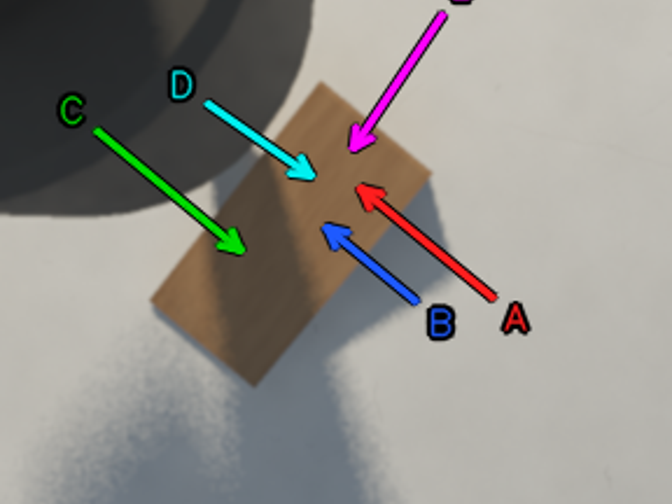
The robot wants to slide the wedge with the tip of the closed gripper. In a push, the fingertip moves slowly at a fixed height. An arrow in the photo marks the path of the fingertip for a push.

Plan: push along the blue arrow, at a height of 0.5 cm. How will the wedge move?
It slides along with almost no turn.
